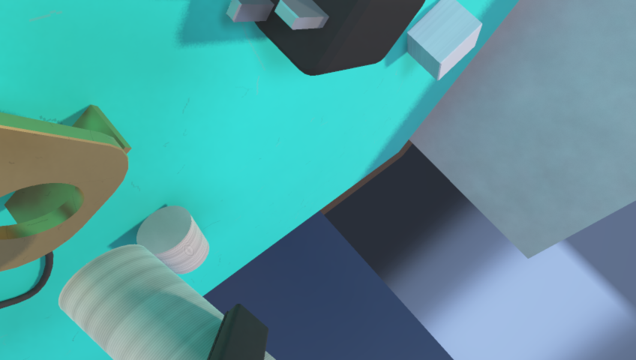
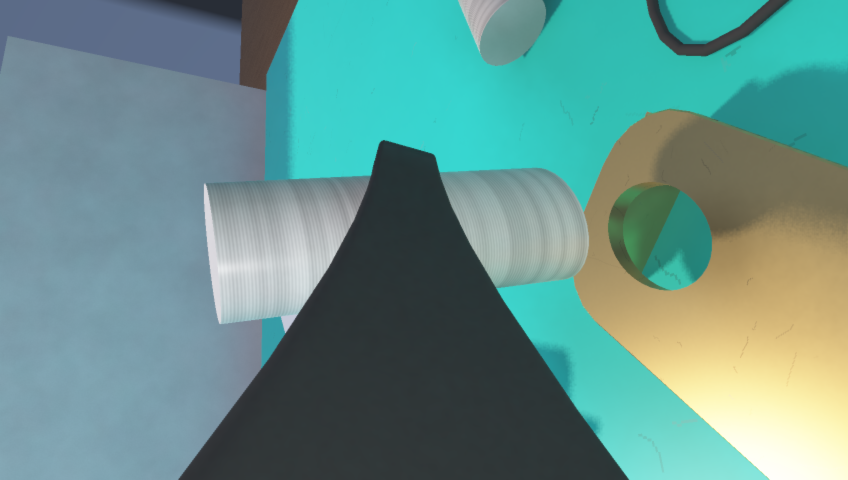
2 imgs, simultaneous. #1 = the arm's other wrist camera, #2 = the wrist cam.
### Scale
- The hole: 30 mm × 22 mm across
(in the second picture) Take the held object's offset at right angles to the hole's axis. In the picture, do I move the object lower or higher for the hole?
Move it higher in the picture.
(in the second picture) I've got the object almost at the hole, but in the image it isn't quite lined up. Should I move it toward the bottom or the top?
top
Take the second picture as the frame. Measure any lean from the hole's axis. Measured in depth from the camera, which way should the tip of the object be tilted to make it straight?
Away from the camera
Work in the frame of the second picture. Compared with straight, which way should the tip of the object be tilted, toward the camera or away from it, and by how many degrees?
Away from the camera, 3.9°
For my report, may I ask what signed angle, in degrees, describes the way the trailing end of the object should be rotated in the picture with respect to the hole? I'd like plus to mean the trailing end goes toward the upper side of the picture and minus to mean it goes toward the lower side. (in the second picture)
+11.1°
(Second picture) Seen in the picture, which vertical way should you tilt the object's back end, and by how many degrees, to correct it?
Up, 11.1°
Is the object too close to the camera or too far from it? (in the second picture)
Too far
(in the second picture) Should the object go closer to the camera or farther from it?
Closer
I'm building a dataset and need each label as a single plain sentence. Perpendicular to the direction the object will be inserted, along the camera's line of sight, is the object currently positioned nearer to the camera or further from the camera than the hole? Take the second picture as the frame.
It is positioned further from the camera.
